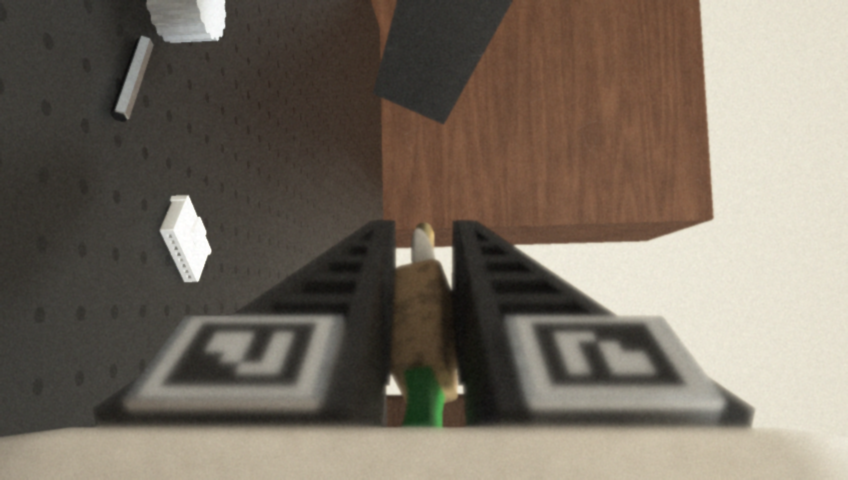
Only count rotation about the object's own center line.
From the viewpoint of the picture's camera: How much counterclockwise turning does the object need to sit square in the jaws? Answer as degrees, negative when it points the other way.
-16
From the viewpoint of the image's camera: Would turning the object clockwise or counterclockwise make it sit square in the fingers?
clockwise
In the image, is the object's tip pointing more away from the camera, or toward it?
away
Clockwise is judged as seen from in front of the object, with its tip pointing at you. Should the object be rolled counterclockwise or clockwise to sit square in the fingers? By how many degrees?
16 degrees counterclockwise
